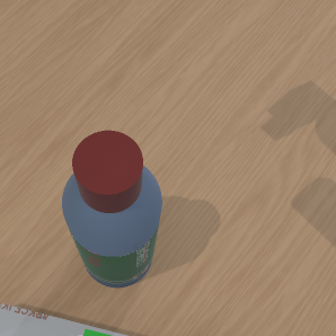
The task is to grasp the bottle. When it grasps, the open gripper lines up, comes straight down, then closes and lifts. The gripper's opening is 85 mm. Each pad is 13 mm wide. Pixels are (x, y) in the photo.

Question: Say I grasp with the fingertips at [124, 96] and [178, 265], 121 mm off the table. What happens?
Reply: It slips out as the fingers close.
